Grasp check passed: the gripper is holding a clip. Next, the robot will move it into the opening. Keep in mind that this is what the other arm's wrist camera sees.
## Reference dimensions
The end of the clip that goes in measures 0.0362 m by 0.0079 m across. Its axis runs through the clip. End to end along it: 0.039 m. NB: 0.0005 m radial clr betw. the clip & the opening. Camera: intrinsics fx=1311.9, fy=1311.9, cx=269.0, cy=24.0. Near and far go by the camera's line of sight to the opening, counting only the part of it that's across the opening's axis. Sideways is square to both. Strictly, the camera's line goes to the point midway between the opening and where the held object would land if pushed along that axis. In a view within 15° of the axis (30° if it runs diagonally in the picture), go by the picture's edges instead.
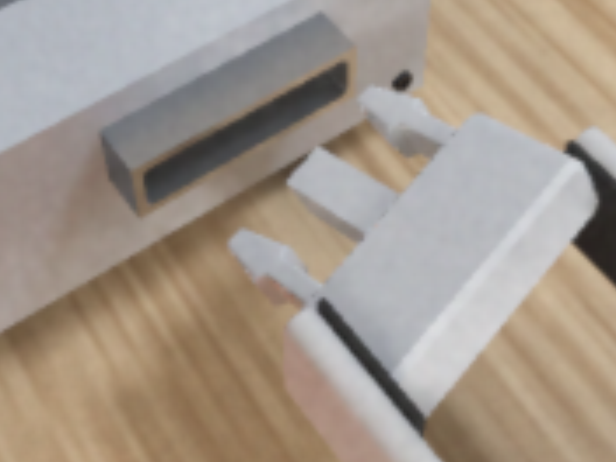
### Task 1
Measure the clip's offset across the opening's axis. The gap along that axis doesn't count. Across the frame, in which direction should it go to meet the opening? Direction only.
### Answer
left
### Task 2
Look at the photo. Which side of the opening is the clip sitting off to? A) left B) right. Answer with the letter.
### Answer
B
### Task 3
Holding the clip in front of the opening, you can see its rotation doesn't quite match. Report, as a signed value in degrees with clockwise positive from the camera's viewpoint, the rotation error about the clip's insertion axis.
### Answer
-18 degrees
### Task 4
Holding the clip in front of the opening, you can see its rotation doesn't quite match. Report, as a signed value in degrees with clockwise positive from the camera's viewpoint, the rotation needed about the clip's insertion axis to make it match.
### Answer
+18 degrees
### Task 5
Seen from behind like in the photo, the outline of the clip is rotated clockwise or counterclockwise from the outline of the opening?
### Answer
counterclockwise
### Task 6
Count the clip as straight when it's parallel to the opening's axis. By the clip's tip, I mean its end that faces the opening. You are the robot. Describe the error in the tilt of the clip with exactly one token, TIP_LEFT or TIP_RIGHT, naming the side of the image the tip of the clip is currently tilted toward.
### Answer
TIP_LEFT
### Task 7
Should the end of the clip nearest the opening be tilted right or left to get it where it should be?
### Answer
right
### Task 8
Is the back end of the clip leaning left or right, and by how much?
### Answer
Right, 11°
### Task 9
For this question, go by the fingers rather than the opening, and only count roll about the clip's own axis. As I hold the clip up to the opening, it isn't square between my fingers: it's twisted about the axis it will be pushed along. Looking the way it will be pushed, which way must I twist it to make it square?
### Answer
Clockwise
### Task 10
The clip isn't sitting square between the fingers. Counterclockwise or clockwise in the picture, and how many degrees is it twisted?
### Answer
Counterclockwise, 19°
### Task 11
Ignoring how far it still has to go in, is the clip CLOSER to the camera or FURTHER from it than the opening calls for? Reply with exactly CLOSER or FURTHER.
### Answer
FURTHER
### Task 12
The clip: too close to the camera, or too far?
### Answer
Too far
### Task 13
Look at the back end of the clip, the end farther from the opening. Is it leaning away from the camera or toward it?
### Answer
Toward it
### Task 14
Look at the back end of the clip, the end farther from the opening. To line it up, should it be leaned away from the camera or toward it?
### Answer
Away
